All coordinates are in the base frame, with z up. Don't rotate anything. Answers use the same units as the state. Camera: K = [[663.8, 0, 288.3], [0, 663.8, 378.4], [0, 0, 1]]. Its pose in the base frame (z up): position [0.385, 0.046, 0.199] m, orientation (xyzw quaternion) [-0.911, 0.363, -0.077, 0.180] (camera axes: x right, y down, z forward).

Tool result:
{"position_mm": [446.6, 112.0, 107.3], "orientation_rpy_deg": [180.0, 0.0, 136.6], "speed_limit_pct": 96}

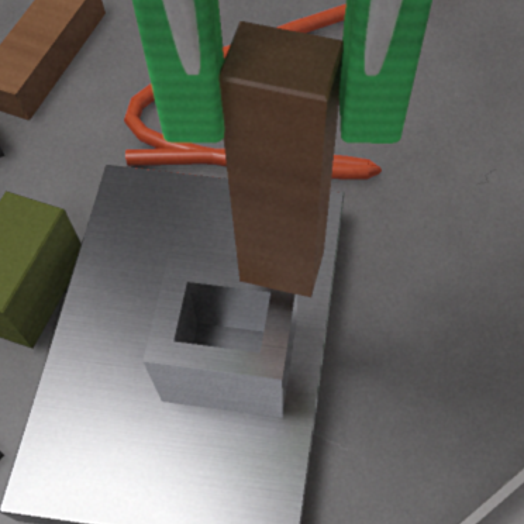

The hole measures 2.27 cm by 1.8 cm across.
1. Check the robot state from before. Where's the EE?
[446.6, 112.0, 107.3]

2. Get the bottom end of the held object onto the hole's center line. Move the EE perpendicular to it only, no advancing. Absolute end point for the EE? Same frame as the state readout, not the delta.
[429.9, 117.1, 107.3]

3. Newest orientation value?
[180.0, 0.0, 136.6]
